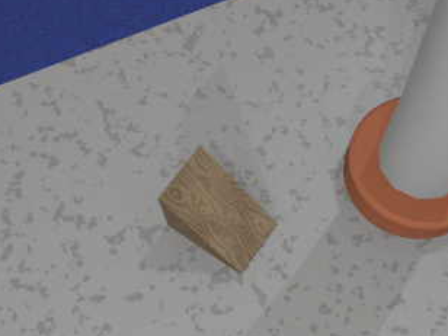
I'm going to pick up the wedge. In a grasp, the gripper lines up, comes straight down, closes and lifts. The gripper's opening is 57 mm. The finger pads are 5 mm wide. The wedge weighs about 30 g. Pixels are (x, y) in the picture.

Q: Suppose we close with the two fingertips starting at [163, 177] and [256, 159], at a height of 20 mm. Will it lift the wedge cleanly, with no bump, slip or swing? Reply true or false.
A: false
